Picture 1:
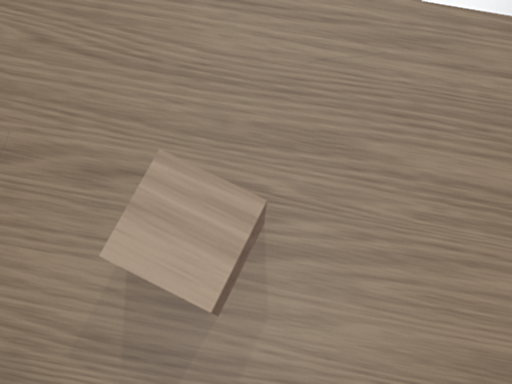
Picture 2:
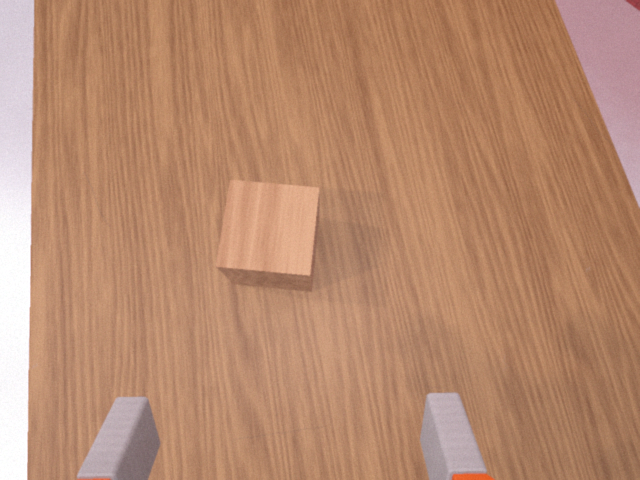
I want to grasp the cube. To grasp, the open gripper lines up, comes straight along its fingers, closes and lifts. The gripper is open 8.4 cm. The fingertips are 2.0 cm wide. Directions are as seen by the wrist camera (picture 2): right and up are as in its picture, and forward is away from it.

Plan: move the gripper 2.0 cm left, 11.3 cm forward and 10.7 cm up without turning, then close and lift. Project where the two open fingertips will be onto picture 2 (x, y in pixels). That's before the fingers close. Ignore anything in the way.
(195, 152) and (342, 150)

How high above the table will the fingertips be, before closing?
5.2 cm

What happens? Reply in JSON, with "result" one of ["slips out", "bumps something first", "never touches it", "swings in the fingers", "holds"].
{"result": "never touches it"}
